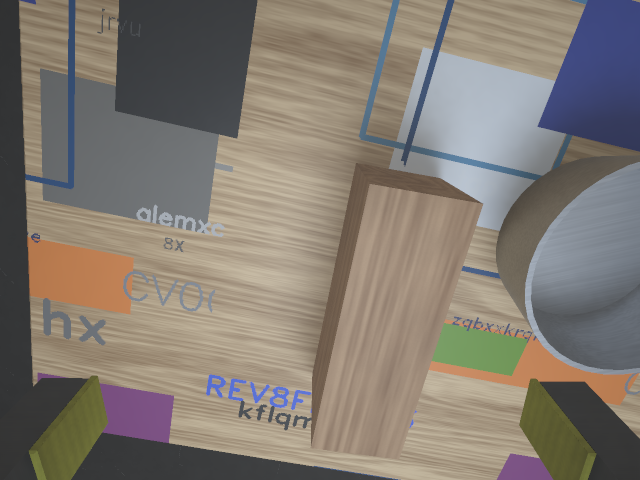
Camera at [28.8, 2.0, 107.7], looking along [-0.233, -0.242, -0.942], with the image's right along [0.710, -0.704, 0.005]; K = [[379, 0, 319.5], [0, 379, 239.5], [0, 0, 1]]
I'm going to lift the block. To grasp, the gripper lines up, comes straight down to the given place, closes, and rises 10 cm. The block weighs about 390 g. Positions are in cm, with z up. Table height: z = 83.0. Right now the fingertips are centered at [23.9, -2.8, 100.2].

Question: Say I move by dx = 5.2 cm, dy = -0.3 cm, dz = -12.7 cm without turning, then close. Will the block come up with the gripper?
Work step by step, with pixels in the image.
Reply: Open fingertips: [294, 171] and [487, 173]
Their height above the table: 4.5 cm
Way in: clear.
The fingers overlap it by 2.4 cm from their tips.
They meet a corner or a slope.
That's too steep for friction to hold.
Answer: No.
